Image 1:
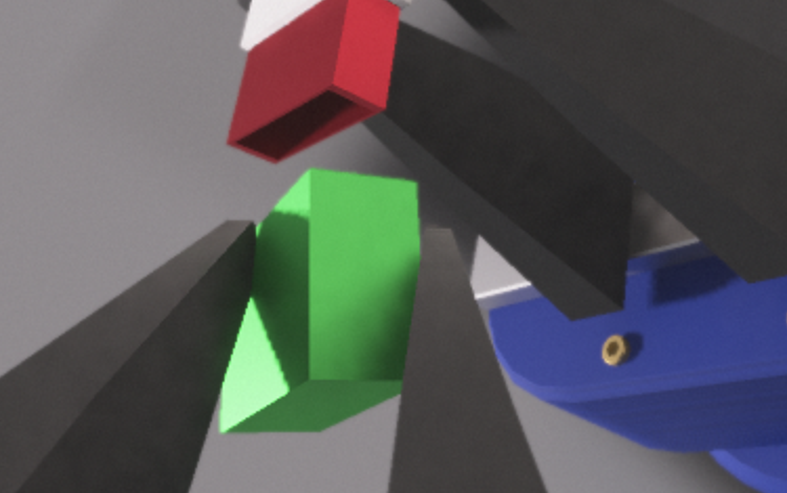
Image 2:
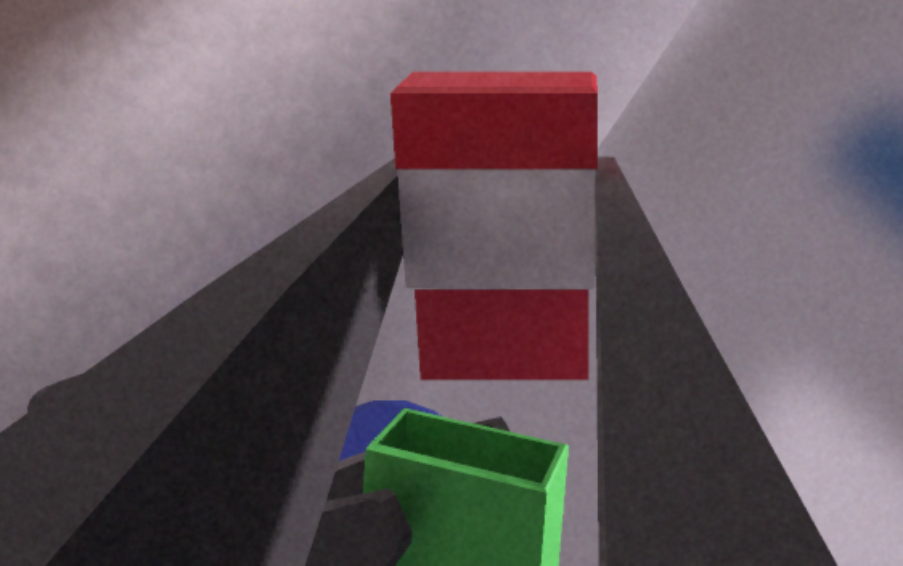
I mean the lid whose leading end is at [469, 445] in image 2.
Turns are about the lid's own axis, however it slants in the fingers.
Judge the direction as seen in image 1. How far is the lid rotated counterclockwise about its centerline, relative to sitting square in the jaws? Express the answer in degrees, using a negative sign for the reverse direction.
-27
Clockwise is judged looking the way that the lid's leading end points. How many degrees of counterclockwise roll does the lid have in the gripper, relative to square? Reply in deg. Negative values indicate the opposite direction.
-27
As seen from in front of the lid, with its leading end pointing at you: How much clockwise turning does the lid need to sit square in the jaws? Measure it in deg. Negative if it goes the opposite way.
27
